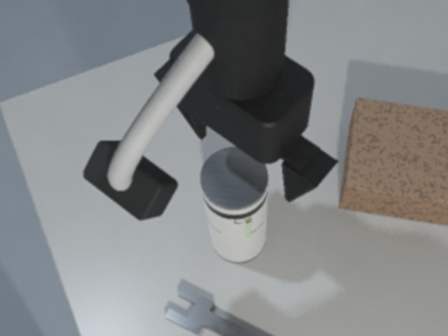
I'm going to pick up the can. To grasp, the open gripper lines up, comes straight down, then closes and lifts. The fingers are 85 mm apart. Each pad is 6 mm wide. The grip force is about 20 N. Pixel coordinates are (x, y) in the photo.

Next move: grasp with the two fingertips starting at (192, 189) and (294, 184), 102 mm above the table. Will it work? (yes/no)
yes
